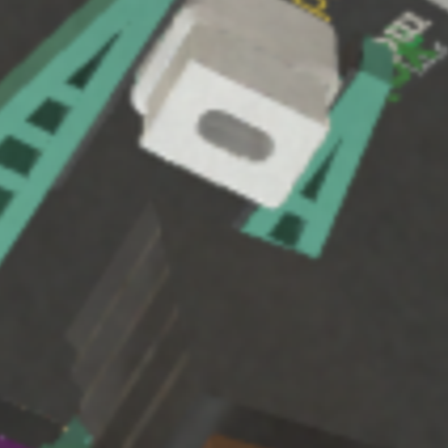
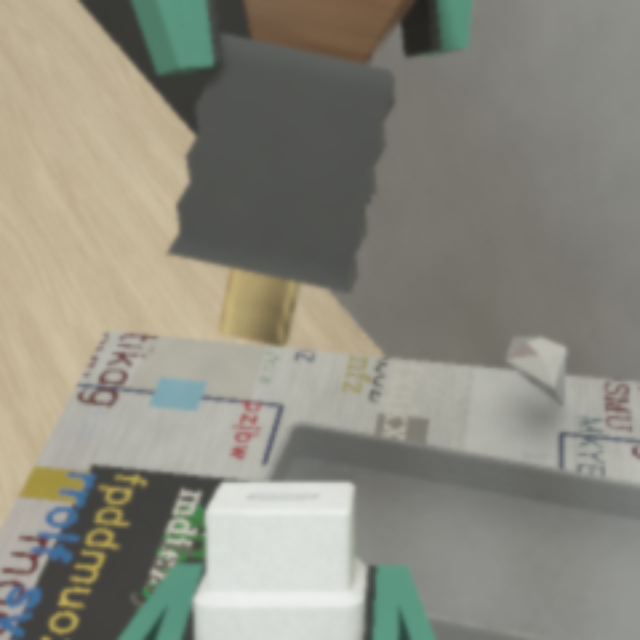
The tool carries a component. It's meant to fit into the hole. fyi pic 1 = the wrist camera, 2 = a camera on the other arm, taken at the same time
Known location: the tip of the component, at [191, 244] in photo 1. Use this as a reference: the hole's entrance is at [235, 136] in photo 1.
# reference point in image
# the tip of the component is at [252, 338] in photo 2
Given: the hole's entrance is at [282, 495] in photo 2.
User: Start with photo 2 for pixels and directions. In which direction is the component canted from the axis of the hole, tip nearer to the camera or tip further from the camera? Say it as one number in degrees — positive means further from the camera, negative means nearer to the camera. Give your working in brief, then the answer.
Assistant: If it were straight, the component would be seen about 81° from end-on
It's seen about 79° from end-on
Its rear end leans 81 - 79 = 2° nearer to the camera, so its tip points further from the camera
=> 2

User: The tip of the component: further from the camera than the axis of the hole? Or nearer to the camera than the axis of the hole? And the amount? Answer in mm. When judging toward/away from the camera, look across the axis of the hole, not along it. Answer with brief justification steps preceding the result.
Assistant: Photo 2: tip at [252, 338], hole at [282, 495]
Photo 1: tip at [191, 244], hole at [235, 136]
Let g be the gap along the axis, d the offset away from photo 2's camera, and s the offset to the right in photo 2
s ≈ -3.3 mm
In photo 2 it looks 17.9 mm out along the axis: 0.96 g + 0.29 d = 17.9
In photo 1 it looks 10.3 mm out along the axis: 0.47 g - 0.82 d + 0.32 s = 10.3
Solving: g = 19.5 mm, d = -2.7 mm
=> 2.7 mm nearer

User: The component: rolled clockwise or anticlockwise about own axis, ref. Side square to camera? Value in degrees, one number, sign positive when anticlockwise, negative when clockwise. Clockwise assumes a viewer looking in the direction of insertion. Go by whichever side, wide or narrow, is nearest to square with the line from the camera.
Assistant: -6

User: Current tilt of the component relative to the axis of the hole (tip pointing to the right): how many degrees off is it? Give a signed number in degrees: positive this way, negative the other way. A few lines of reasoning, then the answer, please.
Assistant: Tip at [252, 338]
30 mm back along its center line: [306, 81]
If it were straight, that would be at [250, 75]
The difference has a component of 55.7 px to the right
At about 8.9 px/mm, that's 55.7 / 8.9 = 6.3 mm
Its rear end leans asin(6.3 / 30) = 12° that way, so its tip points to the left
=> -12

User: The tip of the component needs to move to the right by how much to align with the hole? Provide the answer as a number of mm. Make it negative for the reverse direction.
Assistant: 3.3

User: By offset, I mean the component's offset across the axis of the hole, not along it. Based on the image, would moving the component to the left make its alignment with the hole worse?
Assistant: Yes
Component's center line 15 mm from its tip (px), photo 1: [217, 346]
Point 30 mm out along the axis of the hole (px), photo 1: [232, 293]
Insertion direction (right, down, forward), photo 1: [-0.08, -0.36, 0.93]
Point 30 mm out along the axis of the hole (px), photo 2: [280, 245]
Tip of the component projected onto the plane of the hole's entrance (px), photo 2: [254, 503]
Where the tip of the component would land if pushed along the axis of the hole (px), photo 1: [196, 147]
